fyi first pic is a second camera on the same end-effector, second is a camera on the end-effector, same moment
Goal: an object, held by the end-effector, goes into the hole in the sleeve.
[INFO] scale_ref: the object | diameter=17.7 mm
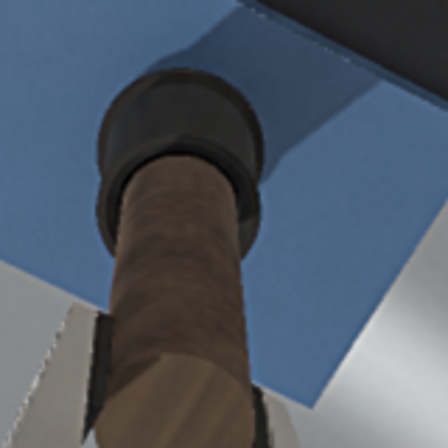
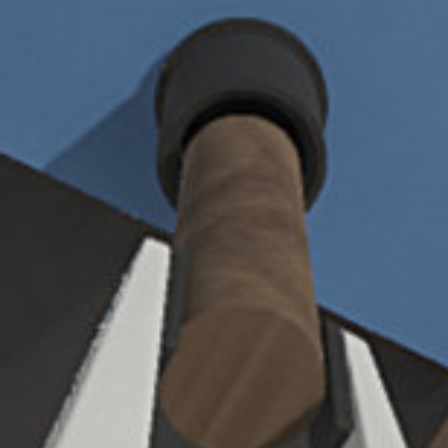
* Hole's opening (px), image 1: (178, 212)
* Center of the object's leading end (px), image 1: (179, 209)
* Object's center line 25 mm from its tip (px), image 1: (177, 278)
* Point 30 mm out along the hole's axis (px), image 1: (175, 297)
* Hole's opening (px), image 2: (241, 162)
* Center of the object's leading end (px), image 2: (241, 171)
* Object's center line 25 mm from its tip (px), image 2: (241, 238)
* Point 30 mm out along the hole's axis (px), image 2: (242, 243)
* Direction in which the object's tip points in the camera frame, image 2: [0.00, -0.27, 0.96]
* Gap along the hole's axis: 1 mm
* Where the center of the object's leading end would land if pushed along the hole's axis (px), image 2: (241, 168)
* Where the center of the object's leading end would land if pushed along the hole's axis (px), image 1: (179, 206)
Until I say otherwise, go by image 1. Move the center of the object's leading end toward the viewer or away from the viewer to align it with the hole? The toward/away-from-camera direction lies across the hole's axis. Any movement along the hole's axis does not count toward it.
Away
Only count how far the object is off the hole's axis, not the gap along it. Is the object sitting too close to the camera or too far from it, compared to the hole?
Too close
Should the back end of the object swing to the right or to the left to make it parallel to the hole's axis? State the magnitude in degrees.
0°
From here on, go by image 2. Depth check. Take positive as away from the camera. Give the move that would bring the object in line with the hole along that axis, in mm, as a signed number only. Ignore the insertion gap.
-1
